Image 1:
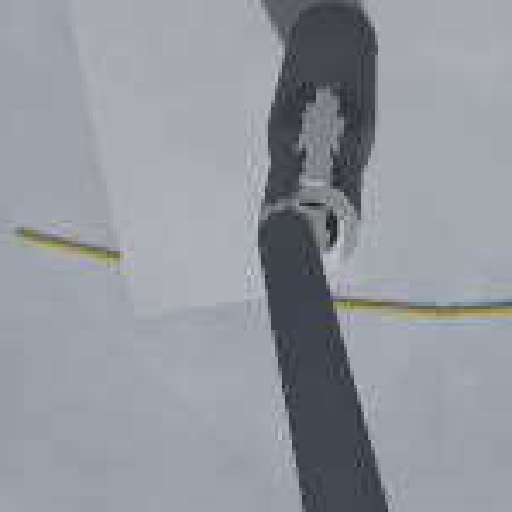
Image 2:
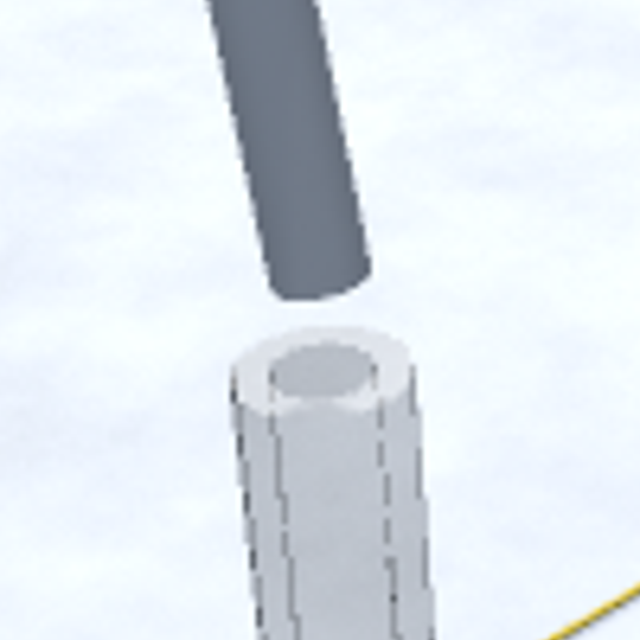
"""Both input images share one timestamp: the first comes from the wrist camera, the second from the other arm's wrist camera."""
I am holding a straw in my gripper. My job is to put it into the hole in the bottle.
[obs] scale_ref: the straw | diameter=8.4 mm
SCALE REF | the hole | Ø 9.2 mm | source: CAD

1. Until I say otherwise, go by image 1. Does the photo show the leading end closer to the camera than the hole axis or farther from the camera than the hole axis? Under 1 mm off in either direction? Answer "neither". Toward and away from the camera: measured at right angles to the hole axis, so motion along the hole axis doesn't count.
Closer

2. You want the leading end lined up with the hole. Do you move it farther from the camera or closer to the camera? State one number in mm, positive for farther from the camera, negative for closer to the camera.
2.2

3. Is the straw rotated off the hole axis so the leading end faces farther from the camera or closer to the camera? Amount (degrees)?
Farther, 1°

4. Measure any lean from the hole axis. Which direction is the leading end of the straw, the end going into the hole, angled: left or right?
left

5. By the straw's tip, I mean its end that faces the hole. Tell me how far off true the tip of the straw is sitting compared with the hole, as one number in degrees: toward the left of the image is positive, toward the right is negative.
7°

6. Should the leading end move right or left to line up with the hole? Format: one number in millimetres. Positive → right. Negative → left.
3.3

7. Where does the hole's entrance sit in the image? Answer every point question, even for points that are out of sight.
(308, 229)

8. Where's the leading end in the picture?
(285, 236)

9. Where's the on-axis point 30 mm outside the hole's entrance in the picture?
(299, 300)

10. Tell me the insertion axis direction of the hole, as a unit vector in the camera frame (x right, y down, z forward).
[0.00, -0.24, 0.97]

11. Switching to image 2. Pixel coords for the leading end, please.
(320, 277)

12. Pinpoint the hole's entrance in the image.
(321, 371)

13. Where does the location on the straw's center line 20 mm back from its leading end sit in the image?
(272, 49)

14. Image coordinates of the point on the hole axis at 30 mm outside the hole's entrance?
(290, 45)

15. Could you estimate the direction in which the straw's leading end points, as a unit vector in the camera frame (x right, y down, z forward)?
[0.21, 0.91, 0.35]

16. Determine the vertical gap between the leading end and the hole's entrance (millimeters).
11.1 mm

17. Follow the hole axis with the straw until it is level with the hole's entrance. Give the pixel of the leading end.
(331, 394)

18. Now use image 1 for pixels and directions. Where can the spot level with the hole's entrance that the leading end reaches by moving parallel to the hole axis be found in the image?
(289, 212)
